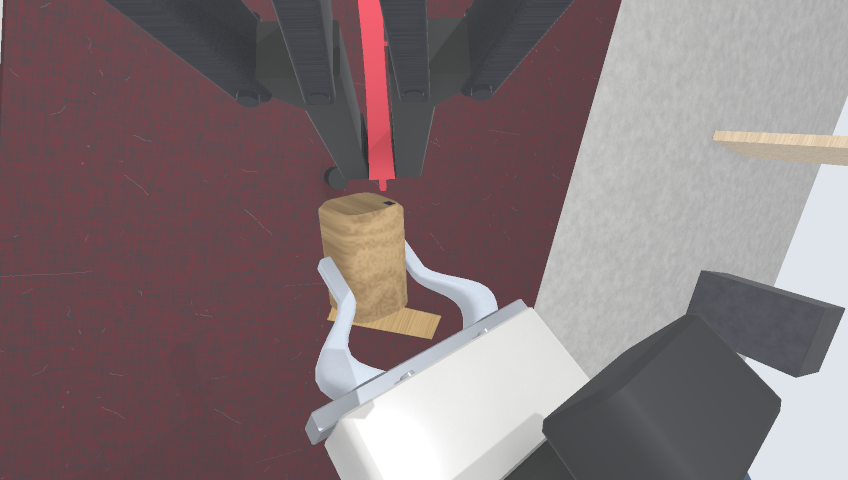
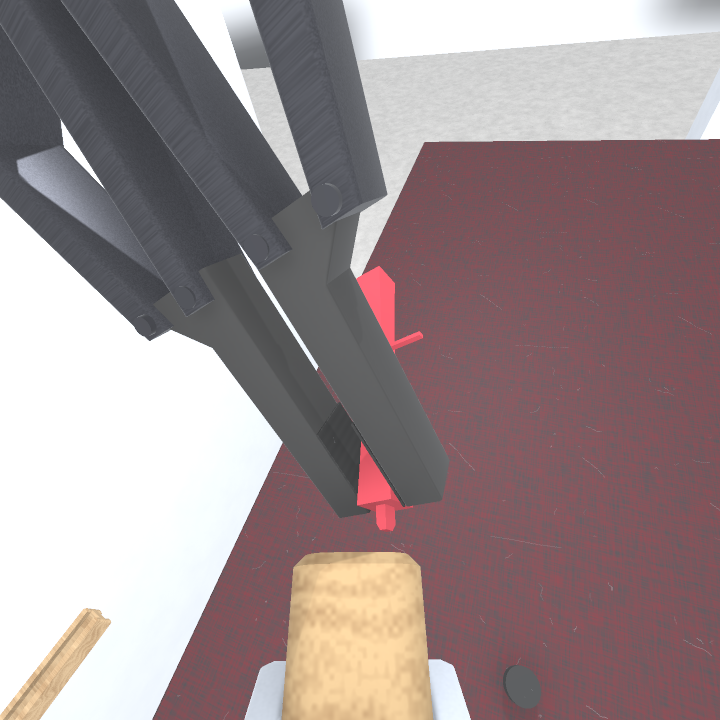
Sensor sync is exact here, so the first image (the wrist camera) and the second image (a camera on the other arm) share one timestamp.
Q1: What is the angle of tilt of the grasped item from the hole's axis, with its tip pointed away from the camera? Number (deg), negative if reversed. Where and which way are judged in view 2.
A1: 0
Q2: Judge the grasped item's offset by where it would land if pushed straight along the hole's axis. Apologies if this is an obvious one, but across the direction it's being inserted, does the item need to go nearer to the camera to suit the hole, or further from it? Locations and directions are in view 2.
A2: nearer
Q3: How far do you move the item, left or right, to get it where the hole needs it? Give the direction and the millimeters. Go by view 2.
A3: 1.2 mm right
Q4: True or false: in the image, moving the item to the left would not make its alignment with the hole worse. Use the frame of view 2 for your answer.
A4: False
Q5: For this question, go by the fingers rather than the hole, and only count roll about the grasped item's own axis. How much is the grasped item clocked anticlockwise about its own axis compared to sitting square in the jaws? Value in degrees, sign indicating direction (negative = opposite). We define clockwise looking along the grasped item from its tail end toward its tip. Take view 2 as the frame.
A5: 0
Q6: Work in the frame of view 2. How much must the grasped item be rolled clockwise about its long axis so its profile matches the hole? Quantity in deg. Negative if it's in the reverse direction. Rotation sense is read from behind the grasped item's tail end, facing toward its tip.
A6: -36
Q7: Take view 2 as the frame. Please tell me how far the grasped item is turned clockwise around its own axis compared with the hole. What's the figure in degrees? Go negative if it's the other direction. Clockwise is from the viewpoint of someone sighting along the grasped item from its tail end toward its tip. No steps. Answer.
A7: 36
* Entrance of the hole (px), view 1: [389, 203]
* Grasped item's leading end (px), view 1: [383, 190]
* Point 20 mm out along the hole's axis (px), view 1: [385, 148]
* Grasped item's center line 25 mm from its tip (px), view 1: [378, 119]
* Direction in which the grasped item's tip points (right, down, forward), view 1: [0.03, 0.93, 0.38]
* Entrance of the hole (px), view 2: [393, 554]
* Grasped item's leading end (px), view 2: [386, 530]
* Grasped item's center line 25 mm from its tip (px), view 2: [381, 426]
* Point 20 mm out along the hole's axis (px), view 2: [388, 461]
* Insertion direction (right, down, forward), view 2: [0.01, 0.83, -0.56]
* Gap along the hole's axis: 5.0 mm
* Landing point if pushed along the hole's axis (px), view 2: [387, 555]
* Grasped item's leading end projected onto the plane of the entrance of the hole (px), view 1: [384, 202]
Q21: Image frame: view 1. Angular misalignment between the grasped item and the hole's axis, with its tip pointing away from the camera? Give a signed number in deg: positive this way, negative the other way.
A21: 0
